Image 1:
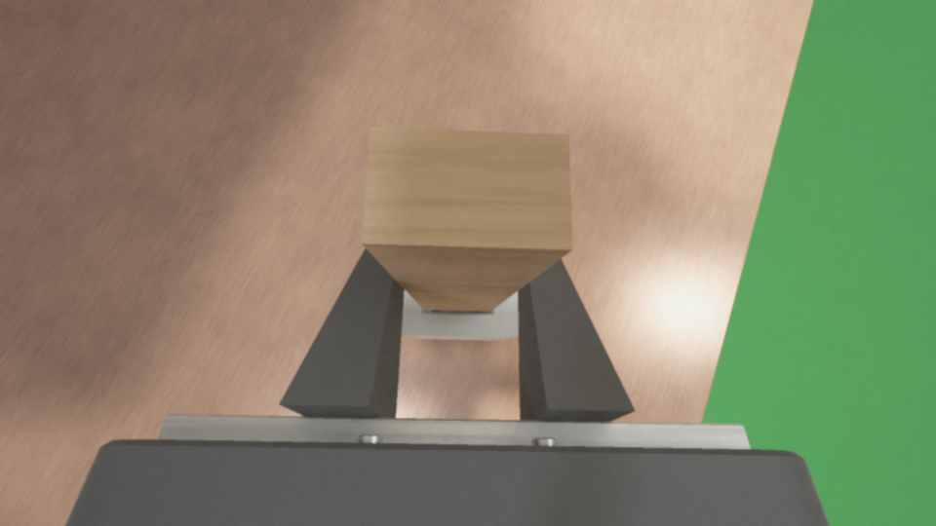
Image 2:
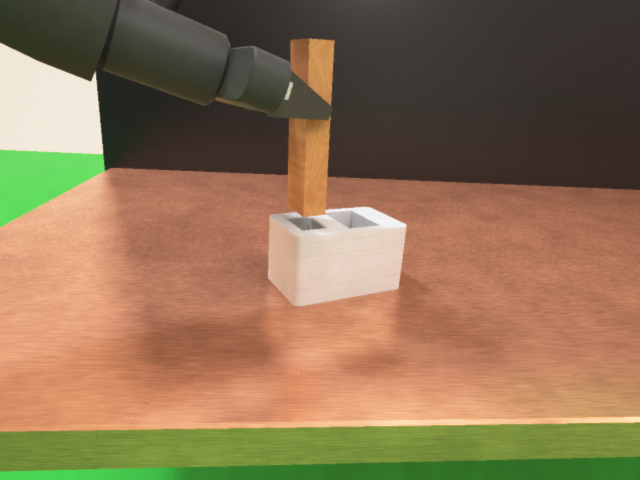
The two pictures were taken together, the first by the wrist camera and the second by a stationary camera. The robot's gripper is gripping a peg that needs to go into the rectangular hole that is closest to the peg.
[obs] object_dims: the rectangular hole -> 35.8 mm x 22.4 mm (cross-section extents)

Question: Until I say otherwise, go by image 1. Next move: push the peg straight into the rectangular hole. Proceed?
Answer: Yes. It's lined up and straight, so push it straight in.
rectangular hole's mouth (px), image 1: (458, 292)
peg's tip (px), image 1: (457, 290)
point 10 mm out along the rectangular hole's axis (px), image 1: (458, 289)
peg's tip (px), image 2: (305, 210)
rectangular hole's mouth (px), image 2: (306, 222)
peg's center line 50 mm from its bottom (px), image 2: (307, 151)
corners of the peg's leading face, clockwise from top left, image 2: (287, 205), (308, 203), (325, 214), (303, 217)
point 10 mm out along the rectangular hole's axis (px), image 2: (306, 211)
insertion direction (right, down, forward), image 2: [-0.06, 0.94, 0.33]
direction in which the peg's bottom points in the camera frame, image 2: [-0.05, 0.93, 0.35]
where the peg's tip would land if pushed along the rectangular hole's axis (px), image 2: (305, 222)
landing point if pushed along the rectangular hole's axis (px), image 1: (458, 293)
